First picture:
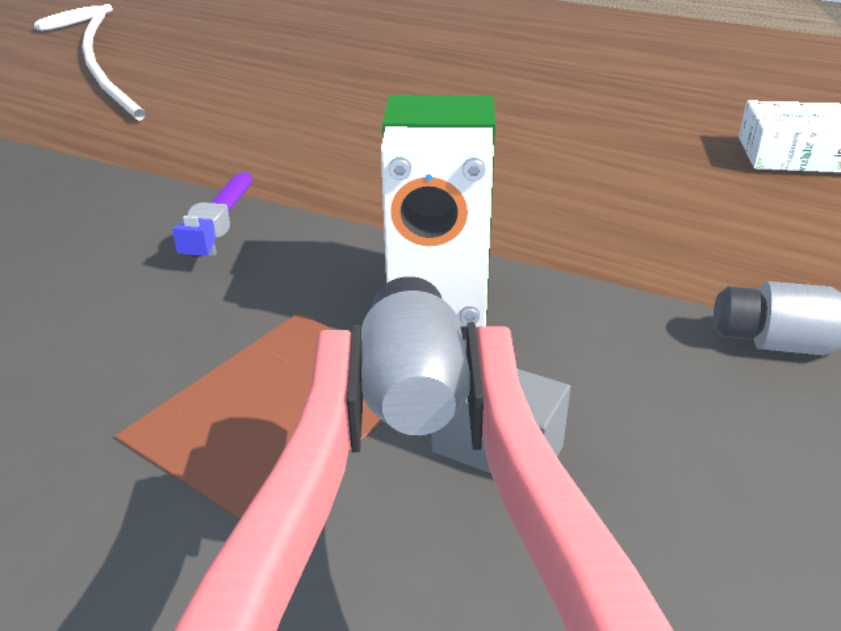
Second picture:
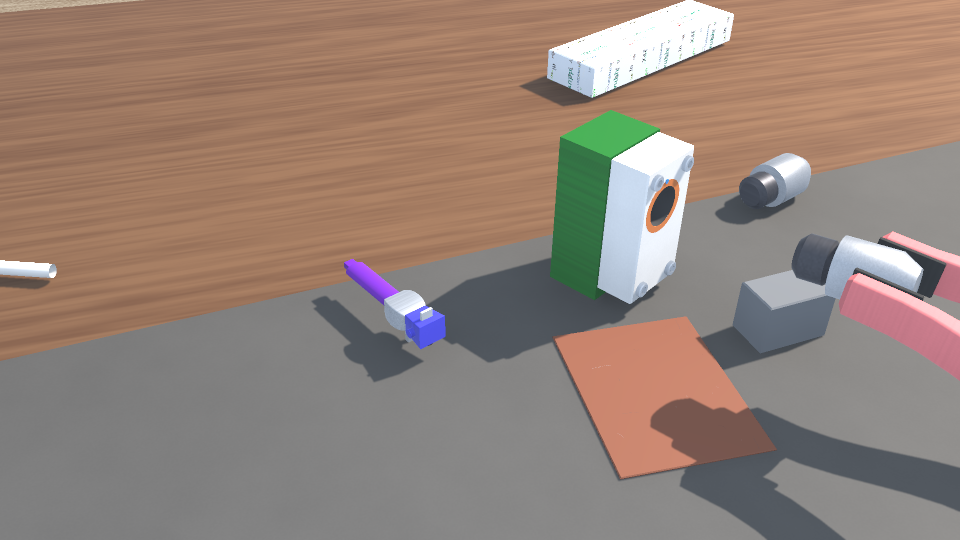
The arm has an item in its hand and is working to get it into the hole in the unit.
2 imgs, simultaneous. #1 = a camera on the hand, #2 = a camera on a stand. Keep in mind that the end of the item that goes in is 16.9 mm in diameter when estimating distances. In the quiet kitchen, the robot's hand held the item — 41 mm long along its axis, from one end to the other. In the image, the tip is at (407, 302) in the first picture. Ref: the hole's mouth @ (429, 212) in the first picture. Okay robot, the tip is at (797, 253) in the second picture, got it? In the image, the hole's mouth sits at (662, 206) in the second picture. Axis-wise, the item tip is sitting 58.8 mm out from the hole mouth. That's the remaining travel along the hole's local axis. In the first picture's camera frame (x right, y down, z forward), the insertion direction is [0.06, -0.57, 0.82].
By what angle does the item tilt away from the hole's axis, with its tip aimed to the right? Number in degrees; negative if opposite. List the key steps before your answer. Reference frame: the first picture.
Tip at (407, 302)
30 mm back along its center line: (415, 375)
If it were straight, that would be at (398, 382)
The difference has a component of 16.3 px to the right
At about 4.82 px/mm, that's 16.3 / 4.82 = 3.4 mm
Its back end leans asin(3.4 / 30) = 7° that way, so its tip points to the left
Final answer: -7
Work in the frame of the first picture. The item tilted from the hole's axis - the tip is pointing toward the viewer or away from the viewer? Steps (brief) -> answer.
Tip at (407, 302)
30 mm back along its center line: (415, 375)
If it were straight, that would be at (398, 382)
The difference has a component of 8.2 px toward the viewer
At about 3.74 px/mm, that's 8.2 / 3.74 = 2.2 mm
Its back end leans asin(2.2 / 30) = 4° that way, so its tip points away from the viewer
Final answer: away
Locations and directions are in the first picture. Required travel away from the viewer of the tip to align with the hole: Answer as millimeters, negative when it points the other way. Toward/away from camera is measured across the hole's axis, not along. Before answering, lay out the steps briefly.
The first picture: tip at (407, 302), hole at (429, 212)
The second picture: tip at (797, 253), hole at (662, 206)
Let g be the gap along the axis, d the offset away from the first picture's camera, and s the offset to the right in the first picture
s ≈ -3.4 mm
In the first picture it looks 21.7 mm out along the axis: 0.46 g + 0.89 d + 0.01 s = 21.7
In the second picture it looks 51.0 mm out along the axis: 0.91 g + 0.2 d + 0.37 s = 51.0
Solving: g = 58.7 mm, d = -5.9 mm
Final answer: 5.9
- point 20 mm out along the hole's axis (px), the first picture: (426, 245)
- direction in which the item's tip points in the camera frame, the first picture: [-0.06, -0.51, 0.86]
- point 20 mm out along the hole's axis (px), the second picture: (705, 224)
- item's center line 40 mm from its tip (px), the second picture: (913, 288)
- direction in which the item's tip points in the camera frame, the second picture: [-0.81, -0.30, 0.50]
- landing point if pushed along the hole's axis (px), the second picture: (661, 195)
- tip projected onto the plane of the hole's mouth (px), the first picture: (419, 193)
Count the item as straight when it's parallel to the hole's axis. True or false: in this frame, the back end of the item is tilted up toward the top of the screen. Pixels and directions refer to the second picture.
True
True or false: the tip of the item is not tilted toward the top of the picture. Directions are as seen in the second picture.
True
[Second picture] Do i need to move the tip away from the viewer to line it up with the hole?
yes
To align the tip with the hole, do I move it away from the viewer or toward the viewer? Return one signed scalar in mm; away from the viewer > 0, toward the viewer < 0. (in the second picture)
5.8
